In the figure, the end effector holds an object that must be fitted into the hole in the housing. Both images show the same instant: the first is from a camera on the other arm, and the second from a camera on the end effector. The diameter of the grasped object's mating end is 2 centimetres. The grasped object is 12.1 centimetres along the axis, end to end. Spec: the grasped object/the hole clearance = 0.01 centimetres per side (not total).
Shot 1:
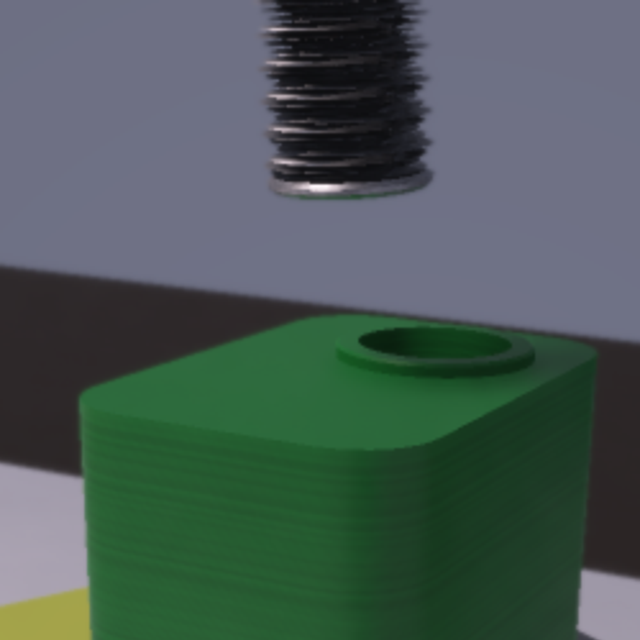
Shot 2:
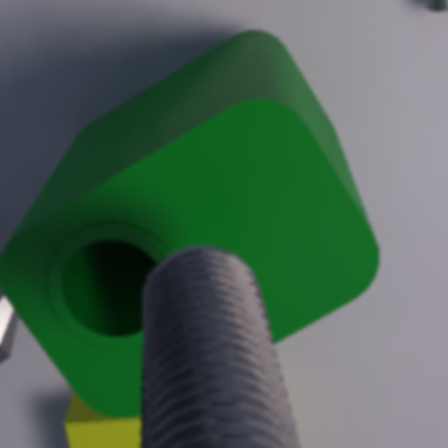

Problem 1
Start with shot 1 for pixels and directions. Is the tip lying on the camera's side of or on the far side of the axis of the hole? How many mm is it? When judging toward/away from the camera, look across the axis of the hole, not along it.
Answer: Camera's side, 15.8 mm
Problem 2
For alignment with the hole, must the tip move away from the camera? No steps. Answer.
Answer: Yes
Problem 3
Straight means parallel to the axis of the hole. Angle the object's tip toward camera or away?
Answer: toward
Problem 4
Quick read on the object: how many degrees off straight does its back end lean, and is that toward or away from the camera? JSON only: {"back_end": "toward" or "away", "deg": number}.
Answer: {"back_end": "toward", "deg": 2}
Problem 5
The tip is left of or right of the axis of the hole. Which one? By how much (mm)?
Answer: Left, 10.9 mm
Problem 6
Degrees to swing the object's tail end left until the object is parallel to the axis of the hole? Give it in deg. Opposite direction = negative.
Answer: -4
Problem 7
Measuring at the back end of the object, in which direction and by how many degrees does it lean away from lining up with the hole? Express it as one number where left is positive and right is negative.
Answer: +4°
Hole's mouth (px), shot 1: [435, 342]
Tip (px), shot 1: [350, 187]
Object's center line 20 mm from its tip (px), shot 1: [340, 3]
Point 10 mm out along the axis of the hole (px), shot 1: [437, 264]
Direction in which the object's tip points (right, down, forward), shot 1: [0.04, 0.91, 0.40]
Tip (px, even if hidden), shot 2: [202, 297]
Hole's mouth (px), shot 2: [113, 289]
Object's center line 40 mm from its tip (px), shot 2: [215, 417]
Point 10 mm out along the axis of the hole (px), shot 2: [107, 310]
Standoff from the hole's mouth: 21.2 mm
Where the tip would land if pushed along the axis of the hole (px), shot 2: [206, 252]
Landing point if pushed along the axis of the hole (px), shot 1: [347, 366]
